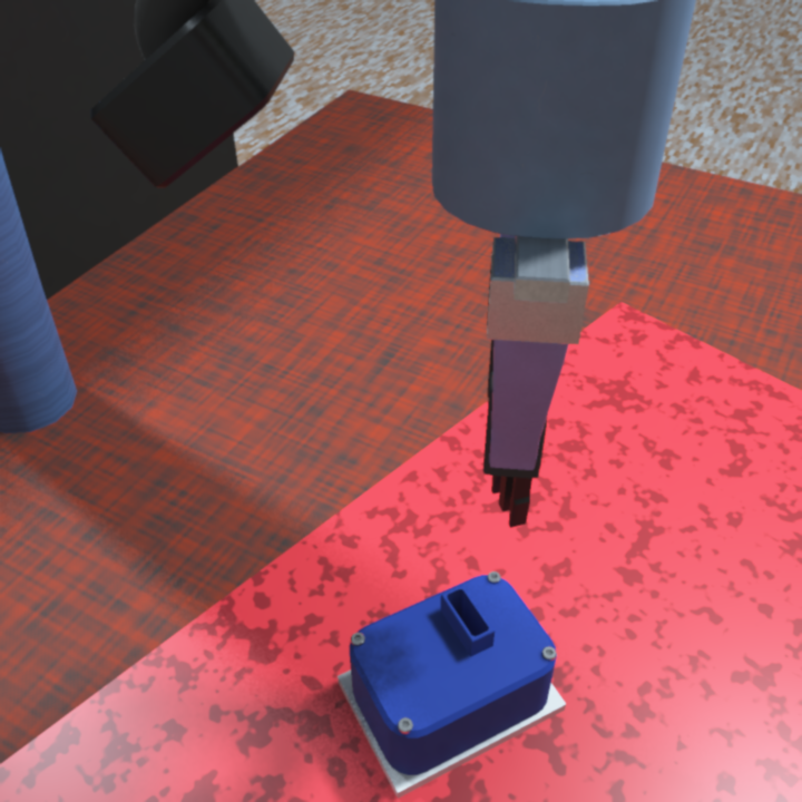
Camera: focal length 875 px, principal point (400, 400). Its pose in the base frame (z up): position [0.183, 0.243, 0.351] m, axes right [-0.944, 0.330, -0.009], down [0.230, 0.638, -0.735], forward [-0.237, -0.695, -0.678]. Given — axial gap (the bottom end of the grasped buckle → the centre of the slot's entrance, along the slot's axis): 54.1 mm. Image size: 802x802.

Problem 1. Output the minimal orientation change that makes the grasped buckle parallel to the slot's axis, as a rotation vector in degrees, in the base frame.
[0, 0, 0]

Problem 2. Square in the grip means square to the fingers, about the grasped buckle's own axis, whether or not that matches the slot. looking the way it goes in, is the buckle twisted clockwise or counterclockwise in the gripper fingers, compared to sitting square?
counterclockwise

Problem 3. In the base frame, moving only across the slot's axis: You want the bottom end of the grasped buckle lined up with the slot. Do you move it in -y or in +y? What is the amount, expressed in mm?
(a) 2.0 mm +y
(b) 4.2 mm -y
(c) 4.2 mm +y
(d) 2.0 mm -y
a

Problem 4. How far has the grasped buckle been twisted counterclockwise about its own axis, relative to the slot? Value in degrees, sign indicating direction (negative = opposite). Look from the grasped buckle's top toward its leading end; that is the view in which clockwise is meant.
-10

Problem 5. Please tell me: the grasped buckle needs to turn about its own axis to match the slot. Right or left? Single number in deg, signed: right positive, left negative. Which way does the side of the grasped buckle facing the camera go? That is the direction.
10

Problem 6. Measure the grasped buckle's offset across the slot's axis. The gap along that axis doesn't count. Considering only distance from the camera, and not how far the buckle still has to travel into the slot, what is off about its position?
It is too far from the camera

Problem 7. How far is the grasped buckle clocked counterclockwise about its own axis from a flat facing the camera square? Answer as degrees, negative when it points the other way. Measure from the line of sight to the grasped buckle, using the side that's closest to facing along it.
27

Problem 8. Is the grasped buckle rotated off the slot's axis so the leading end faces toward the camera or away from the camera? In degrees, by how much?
0°

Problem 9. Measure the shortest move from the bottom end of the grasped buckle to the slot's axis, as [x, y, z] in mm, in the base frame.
[13.6, 2.0, 0.0]

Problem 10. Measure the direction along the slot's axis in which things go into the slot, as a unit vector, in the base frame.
[0.00, 0.00, -1.00]

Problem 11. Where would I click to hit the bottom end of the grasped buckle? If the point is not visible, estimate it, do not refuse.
(508, 506)

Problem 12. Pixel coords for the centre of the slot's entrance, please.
(467, 612)

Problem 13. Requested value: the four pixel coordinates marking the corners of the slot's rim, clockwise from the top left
(445, 595), (461, 587), (490, 629), (473, 637)

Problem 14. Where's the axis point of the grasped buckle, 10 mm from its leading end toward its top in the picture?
(510, 487)

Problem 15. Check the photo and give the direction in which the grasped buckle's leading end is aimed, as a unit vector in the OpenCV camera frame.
[0.01, 0.73, 0.68]

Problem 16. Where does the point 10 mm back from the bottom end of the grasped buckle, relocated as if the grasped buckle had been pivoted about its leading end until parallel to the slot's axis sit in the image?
(510, 487)

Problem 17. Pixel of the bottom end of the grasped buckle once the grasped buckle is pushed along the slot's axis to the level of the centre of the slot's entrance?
(498, 597)
